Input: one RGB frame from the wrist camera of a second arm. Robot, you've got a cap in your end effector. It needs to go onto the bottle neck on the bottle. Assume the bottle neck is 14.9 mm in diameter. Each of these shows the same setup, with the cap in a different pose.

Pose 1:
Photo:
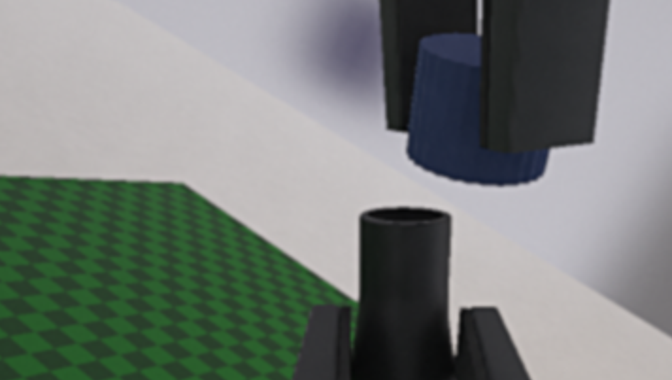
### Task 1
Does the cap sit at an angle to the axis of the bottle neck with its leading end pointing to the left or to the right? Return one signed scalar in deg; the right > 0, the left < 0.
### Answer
-7
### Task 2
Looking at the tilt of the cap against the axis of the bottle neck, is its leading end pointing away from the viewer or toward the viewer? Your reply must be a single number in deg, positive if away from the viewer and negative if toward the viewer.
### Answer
12
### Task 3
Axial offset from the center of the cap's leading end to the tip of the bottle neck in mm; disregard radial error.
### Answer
10 mm

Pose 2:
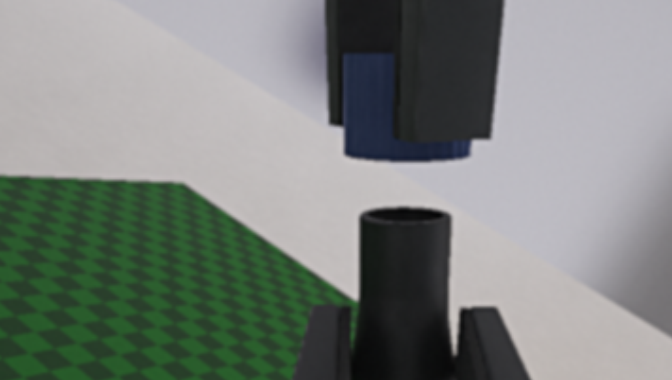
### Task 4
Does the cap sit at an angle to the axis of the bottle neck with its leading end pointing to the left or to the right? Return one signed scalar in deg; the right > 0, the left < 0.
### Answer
0
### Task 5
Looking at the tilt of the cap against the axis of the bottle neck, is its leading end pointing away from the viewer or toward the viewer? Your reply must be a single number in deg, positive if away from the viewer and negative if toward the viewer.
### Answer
0
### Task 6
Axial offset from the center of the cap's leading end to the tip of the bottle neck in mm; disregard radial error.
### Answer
9 mm

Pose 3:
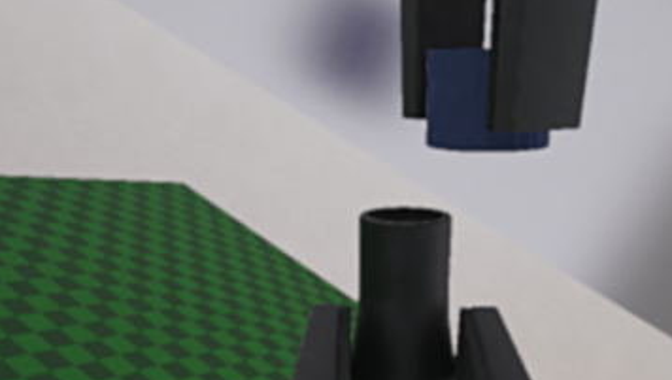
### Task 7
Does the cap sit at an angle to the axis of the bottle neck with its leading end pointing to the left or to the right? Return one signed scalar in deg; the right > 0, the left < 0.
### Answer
1
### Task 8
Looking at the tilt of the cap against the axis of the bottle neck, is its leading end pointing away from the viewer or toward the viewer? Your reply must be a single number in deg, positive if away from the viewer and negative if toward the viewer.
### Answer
0
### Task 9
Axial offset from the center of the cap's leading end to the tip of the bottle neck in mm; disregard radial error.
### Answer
10 mm

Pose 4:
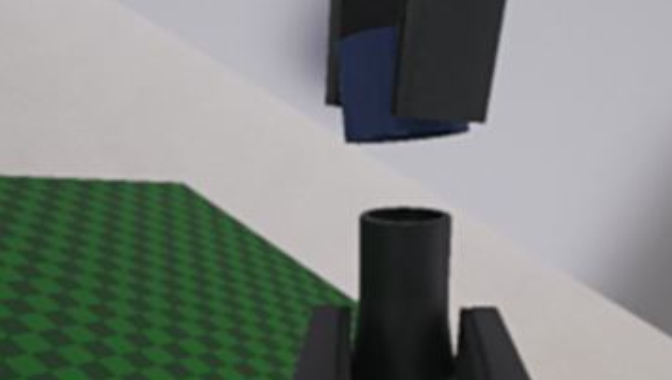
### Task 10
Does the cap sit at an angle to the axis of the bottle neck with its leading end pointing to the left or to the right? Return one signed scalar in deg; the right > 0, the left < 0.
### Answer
5
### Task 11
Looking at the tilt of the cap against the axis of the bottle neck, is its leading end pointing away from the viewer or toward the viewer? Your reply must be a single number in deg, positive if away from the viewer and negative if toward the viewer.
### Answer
-10
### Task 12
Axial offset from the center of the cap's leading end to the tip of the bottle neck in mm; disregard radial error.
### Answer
12 mm

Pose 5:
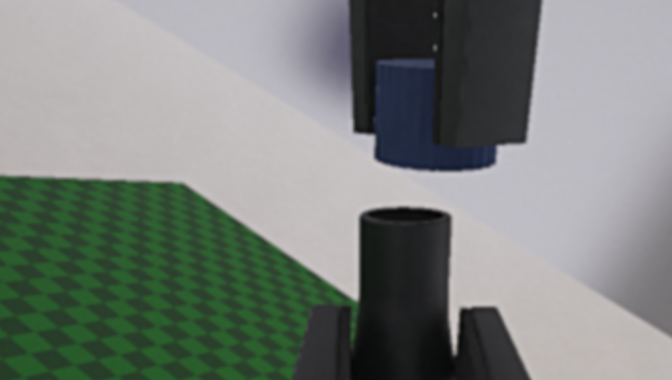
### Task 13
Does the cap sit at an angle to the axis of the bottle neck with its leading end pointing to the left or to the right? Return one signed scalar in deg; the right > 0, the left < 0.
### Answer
-2
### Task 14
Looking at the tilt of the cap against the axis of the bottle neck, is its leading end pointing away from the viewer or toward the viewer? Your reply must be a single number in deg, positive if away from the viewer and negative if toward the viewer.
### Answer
3
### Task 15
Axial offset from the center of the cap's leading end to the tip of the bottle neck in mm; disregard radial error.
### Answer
8 mm

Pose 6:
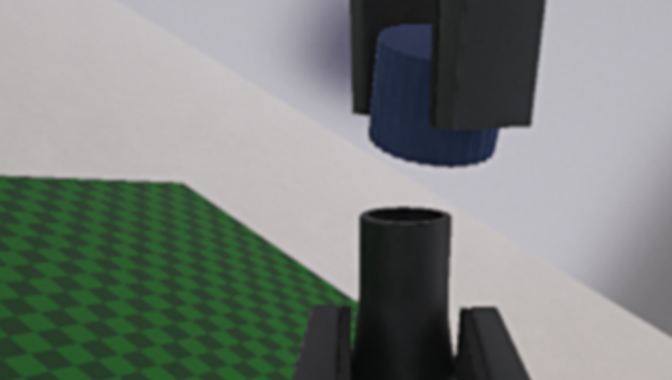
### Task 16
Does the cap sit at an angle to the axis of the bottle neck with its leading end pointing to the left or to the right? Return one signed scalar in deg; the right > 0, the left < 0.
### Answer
-7
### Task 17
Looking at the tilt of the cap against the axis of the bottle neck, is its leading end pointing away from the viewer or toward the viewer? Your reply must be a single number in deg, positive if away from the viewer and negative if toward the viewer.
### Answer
15
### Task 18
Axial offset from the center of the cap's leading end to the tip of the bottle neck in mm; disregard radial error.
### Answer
11 mm
